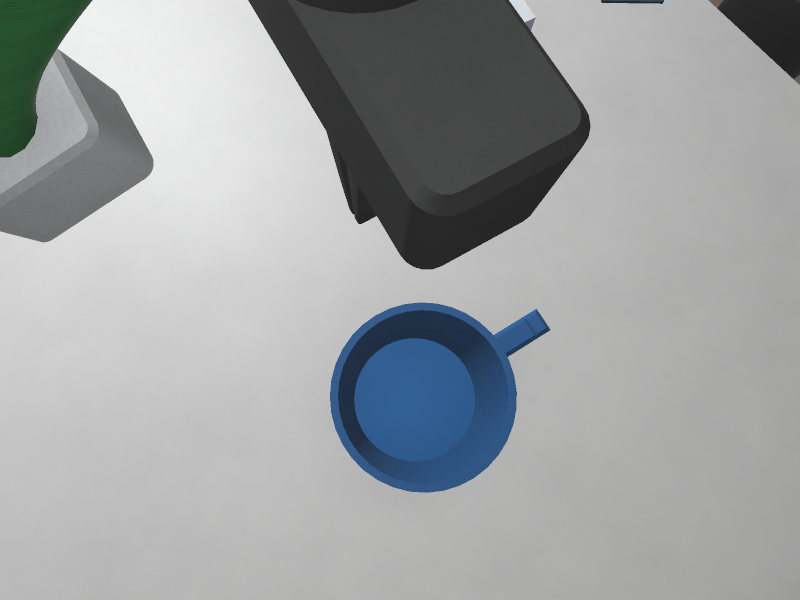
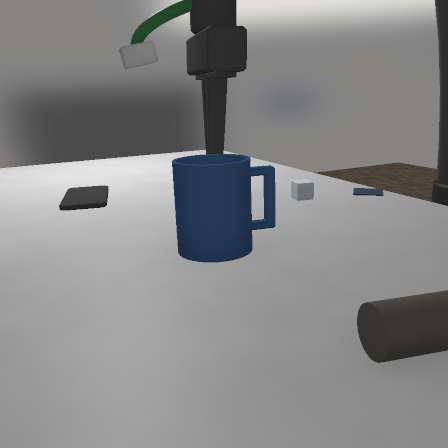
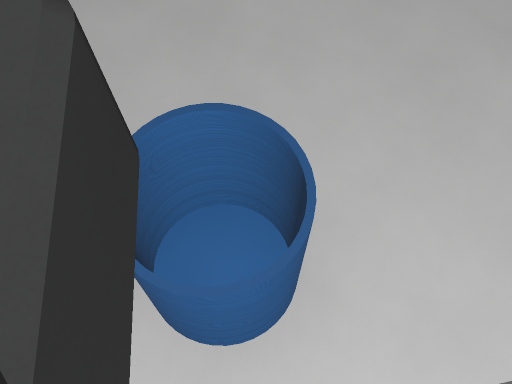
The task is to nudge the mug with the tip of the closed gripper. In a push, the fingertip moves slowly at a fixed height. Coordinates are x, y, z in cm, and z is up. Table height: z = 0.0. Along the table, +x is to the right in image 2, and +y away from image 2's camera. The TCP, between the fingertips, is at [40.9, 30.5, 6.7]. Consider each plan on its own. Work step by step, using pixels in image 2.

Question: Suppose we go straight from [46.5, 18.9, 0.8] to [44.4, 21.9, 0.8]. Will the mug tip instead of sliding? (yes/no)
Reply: Center of mass: [219, 211]
Path: [268, 244] to [246, 236]
The push is 0.8 cm up, and the edge of the base is 4.4 cm past the center of mass.
Tipping takes table friction over about 5.5, and most tables have less.
Answer: no

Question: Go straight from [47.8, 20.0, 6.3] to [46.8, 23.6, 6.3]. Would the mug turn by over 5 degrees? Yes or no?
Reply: Center of mass: [219, 211]
Path: [279, 190] to [266, 184]
Looking along the push, its line passes 6.0 cm right of the center of mass.
Pushing on the right turns it counterclockwise.
Answer: Yes

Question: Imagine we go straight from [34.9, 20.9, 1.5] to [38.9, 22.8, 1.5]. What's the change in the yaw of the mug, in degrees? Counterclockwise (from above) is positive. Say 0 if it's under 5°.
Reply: Center of mass: [219, 211]
Path: [159, 236] to [197, 230]
Looking along the push, its line passes 3.1 cm left of the center of mass.
Pushing on the left turns it clockwise.
Answer: -17

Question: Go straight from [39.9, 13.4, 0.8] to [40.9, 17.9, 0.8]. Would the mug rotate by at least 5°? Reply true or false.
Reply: Center of mass: [219, 211]
Path: [203, 266] to [214, 250]
The line of the push goes through the center of mass.
That leaves almost no lever to turn it.
Answer: false

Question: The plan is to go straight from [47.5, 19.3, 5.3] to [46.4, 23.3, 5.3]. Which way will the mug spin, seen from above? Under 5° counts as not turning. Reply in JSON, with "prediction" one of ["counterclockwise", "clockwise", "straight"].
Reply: Center of mass: [219, 211]
Path: [276, 201] to [263, 193]
Looking along the push, its line passes 5.5 cm right of the center of mass.
Pushing on the right turns it counterclockwise.
Answer: {"prediction": "counterclockwise"}
